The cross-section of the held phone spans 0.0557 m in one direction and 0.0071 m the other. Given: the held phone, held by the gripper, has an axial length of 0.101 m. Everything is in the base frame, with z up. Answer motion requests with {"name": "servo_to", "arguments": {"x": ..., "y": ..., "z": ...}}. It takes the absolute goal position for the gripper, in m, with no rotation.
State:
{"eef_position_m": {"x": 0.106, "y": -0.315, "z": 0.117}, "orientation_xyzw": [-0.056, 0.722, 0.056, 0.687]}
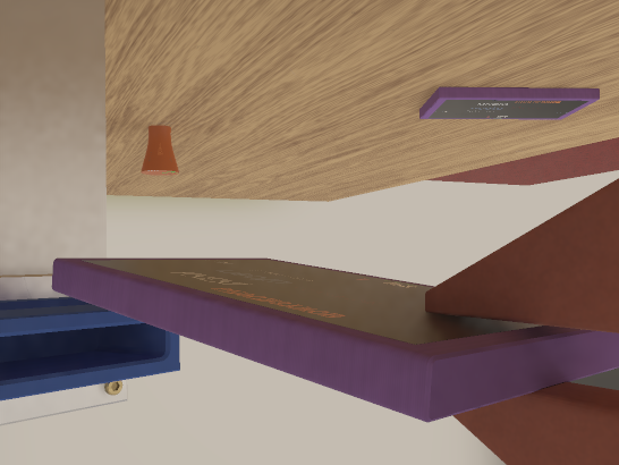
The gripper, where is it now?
{"x": 0.106, "y": -0.315, "z": 0.117}
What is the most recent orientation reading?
[-0.056, 0.722, 0.056, 0.687]
